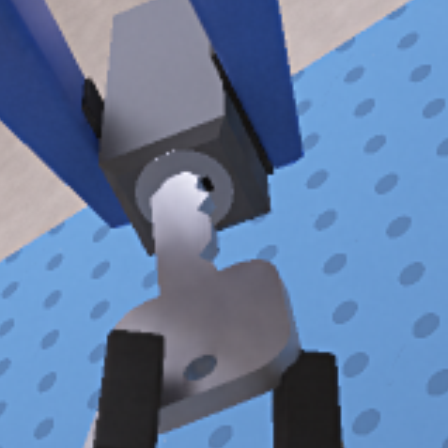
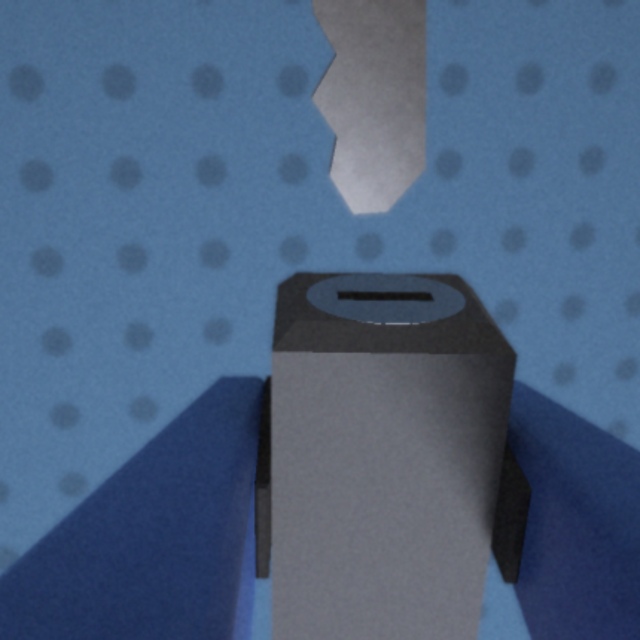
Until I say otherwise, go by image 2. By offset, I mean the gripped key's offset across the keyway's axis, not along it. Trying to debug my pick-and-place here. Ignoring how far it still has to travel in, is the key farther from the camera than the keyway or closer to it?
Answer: Closer
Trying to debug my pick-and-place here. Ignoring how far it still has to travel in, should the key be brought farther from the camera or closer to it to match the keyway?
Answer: Farther
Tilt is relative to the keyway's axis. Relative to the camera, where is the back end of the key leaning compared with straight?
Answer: Toward the camera
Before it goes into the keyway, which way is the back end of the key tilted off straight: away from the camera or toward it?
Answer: The back end is tilted 2° toward the camera.
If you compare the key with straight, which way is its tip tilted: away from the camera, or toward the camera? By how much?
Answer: Away from the camera, 2 degrees
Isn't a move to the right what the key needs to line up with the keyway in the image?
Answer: Yes
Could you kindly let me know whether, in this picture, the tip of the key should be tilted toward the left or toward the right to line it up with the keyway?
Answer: The tip should be tilted toward the left.
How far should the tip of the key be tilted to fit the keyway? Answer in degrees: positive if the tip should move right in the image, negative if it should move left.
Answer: -4°
